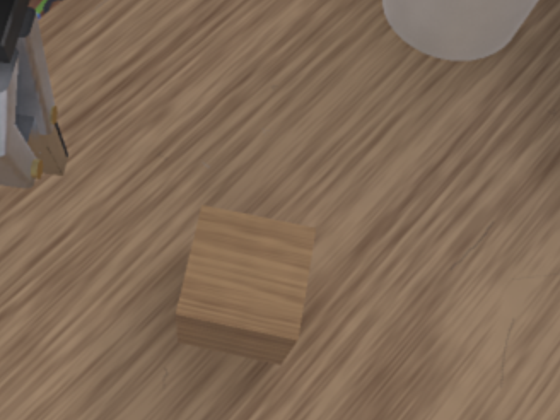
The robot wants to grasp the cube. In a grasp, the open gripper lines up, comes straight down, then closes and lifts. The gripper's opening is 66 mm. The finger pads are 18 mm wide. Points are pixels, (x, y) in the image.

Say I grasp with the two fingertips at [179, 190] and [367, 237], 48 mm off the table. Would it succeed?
No.
